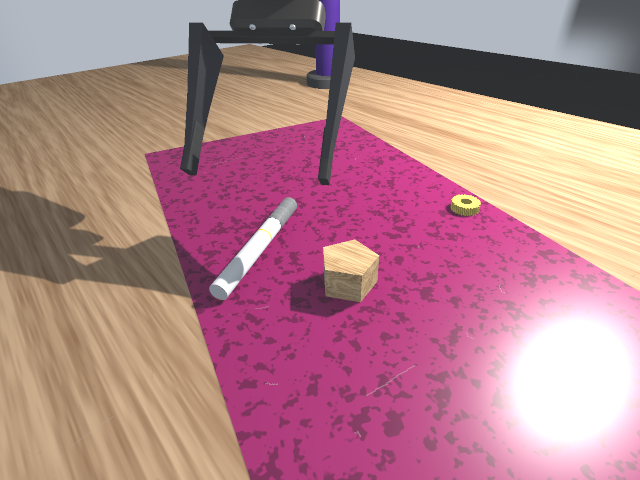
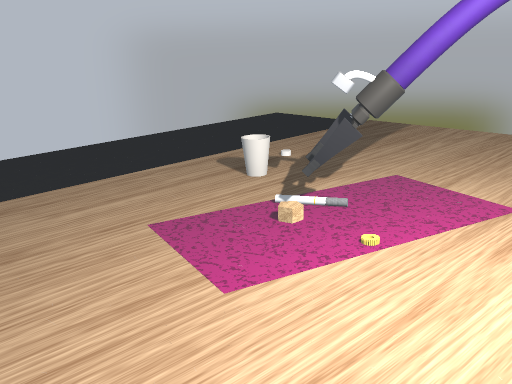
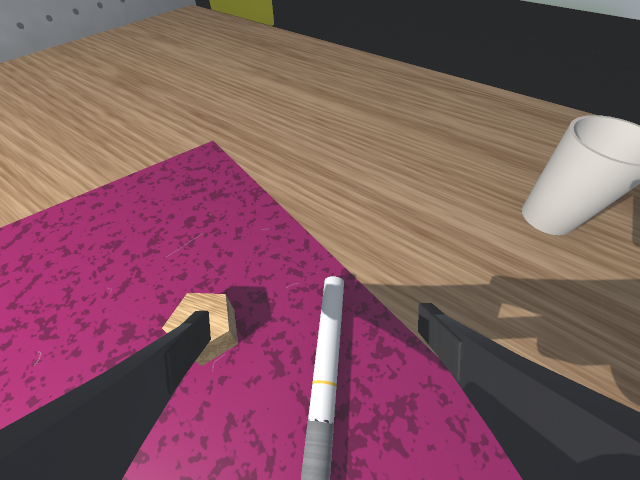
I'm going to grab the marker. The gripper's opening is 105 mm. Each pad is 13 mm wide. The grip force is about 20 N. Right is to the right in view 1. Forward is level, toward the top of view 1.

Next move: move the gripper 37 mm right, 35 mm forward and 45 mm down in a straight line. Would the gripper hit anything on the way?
No
